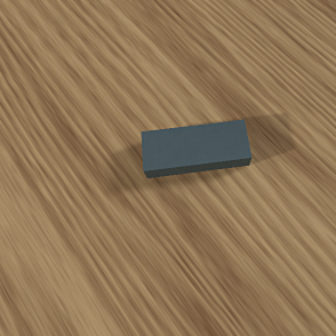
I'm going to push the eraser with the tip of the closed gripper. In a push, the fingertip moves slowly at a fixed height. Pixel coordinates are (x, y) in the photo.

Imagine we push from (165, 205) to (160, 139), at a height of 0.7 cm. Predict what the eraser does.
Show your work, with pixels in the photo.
In the photo, it goes mostly up.
The center of mass is at (196, 148).
The push's line passes left of the center of mass.
Pushing up, left of the center of mass, turns it clockwise.
Answer: It slides, and turns clockwise by about 45° (seen from above).
